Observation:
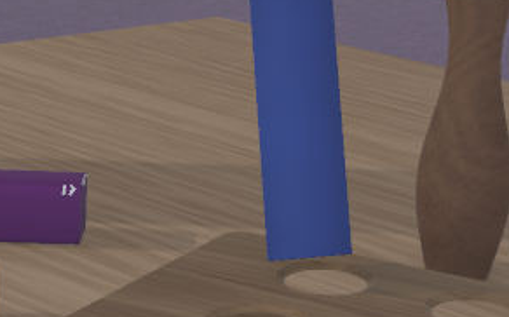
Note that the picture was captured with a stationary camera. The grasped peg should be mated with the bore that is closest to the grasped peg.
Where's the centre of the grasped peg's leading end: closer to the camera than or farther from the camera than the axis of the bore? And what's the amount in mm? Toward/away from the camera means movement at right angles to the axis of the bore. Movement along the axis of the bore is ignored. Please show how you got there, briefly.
Tip at (310, 257), bore at (326, 277)
Gap along the axis ≈ 5.9 mm
Pushed straight in, it lands at (308, 277)
Its miss has a component of 1.4 px closer to the camera
Scale that way ≈ 1.24 px/mm
Offset = 1.4 / 1.24 = 1.1 mm
So: Closer, 1.1 mm

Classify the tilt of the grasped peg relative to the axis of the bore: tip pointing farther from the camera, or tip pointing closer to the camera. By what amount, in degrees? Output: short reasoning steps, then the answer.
If it were straight, the grasped peg would be seen about 71° from end-on
It's seen about 90° from end-on
Its top leans 90 - 71 = 19° farther from the camera, so its tip points closer to the camera
So: Closer, 19°

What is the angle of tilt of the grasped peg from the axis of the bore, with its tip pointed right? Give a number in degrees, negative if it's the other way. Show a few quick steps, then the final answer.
Tip at (310, 257)
50 mm back along its center line: (297, 79)
If it were straight, that would be at (320, 82)
The difference has a component of 24.6 px left
At about 3.62 px/mm, that's 24.6 / 3.62 = 6.8 mm
Its top leans asin(6.8 / 50) = 8° that way, so its tip points right
So: 8
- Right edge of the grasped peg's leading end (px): (352, 253)
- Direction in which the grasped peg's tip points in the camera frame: [0.09, 0.99, -0.14]
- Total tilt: 21°
